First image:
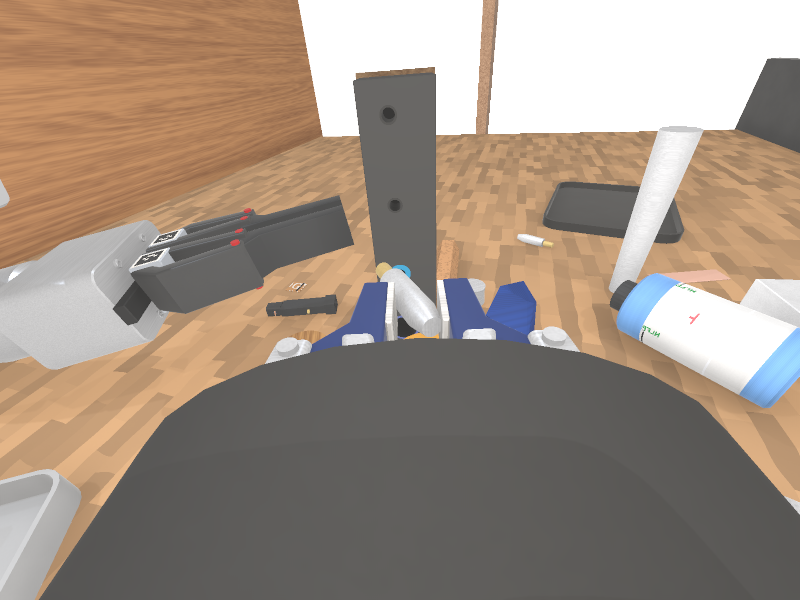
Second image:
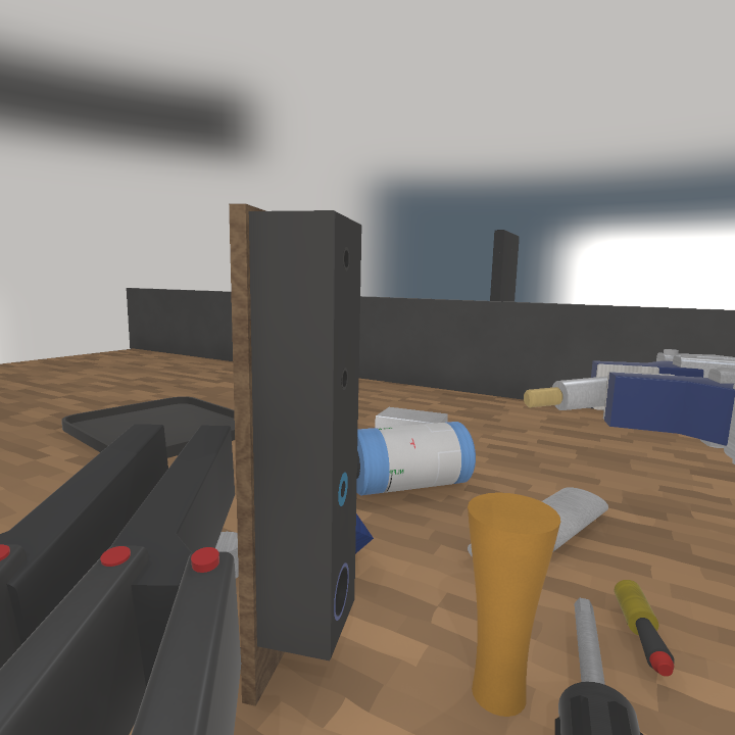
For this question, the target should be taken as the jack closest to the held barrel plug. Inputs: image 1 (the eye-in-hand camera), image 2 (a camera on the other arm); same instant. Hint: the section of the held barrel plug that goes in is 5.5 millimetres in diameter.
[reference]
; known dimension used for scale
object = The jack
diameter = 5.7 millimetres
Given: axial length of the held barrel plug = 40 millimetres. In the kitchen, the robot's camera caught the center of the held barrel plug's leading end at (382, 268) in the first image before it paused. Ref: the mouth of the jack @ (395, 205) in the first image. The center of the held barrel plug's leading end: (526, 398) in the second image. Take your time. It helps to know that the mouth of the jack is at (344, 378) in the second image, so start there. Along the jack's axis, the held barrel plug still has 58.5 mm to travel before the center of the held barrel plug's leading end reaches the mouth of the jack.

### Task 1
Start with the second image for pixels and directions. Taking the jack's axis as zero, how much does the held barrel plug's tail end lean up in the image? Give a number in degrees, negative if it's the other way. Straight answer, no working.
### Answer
9
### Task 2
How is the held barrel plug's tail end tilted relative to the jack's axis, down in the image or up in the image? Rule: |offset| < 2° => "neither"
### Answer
Up
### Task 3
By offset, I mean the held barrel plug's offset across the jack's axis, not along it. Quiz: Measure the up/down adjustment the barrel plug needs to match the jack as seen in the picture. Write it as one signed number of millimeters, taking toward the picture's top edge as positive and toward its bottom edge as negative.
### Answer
+2.4 mm
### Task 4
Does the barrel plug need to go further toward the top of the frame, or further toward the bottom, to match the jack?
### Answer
Further toward the top
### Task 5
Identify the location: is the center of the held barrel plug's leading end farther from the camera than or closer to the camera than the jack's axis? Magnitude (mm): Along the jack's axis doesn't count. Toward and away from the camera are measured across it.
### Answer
2.8 mm closer
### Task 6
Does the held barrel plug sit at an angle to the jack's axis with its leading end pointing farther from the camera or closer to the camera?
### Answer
Closer
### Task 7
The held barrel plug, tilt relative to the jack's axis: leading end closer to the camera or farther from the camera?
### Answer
Closer
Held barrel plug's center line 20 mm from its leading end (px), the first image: (403, 293)
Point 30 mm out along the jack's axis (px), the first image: (393, 230)
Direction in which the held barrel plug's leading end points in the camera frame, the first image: [-0.37, -0.46, 0.81]
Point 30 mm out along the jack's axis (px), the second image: (433, 384)
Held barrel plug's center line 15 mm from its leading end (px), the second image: (571, 394)
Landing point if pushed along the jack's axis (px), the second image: (341, 385)
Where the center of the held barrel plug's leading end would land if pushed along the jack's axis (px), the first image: (388, 209)
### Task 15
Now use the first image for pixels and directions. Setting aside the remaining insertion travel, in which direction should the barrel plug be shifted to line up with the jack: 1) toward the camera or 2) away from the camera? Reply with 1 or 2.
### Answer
1
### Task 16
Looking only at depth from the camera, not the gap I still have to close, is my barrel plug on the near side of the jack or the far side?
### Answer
It's on the far side.
